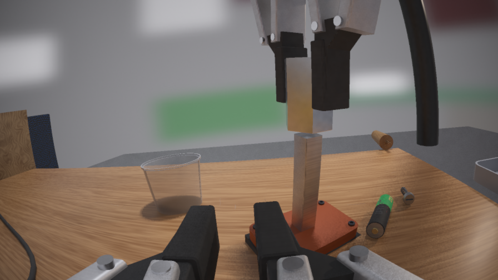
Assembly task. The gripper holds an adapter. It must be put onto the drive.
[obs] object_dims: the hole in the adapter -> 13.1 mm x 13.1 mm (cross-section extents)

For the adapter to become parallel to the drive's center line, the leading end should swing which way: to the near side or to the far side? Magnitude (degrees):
0.0°
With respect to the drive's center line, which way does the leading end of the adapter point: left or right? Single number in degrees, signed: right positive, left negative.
0.0
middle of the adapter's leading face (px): [308, 127]
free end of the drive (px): [308, 134]
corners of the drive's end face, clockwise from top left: [293, 133], [309, 130], [323, 135], [306, 138]
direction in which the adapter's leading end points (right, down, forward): [0.05, 0.95, 0.30]
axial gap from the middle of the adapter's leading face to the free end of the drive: 4.5 mm
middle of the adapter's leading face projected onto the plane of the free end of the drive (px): [308, 134]
